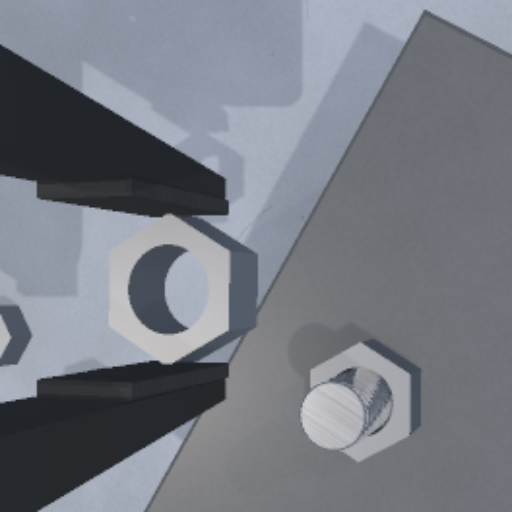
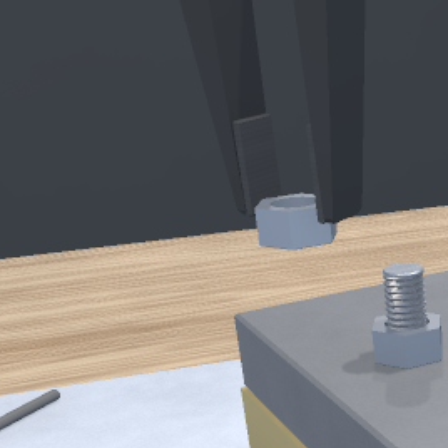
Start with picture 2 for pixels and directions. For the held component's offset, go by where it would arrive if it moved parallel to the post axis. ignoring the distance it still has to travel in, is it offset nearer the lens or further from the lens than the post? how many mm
nearer the lens, 1.7 mm

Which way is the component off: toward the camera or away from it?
Toward the camera, 1.7 mm.

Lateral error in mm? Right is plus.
-22.9 mm

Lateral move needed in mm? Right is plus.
22.9 mm

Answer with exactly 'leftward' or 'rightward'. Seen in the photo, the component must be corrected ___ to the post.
rightward
